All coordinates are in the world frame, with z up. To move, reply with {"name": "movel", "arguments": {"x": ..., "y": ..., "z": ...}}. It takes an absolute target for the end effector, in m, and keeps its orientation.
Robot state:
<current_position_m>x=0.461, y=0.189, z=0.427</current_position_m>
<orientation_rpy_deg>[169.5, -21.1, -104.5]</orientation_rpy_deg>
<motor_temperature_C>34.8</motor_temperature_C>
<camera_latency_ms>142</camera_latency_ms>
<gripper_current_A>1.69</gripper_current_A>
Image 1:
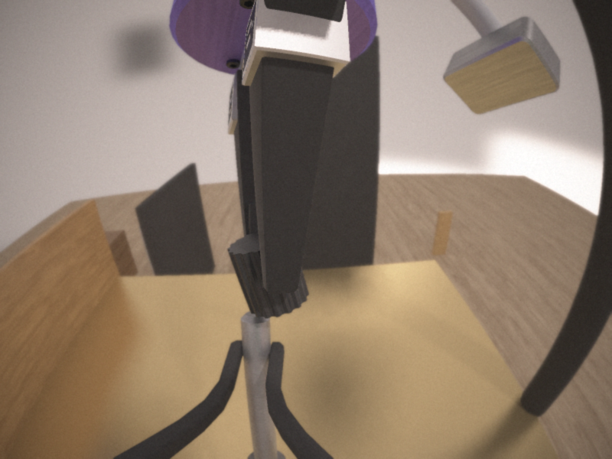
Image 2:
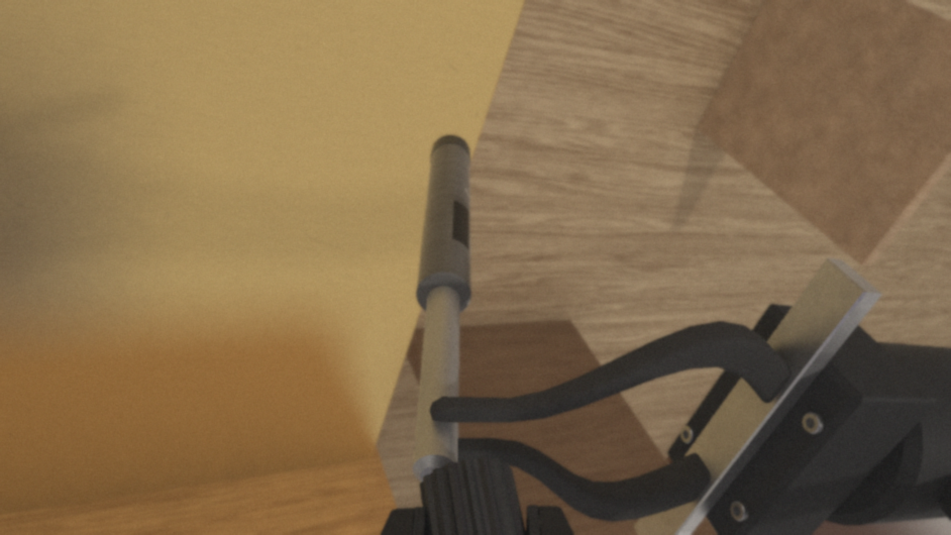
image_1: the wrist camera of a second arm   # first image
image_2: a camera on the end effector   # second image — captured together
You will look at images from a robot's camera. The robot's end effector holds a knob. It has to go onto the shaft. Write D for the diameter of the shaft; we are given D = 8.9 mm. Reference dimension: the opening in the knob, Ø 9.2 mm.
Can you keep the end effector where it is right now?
{"name": "movel", "arguments": {"x": 0.461, "y": 0.189, "z": 0.427}}
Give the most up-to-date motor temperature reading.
34.8 C
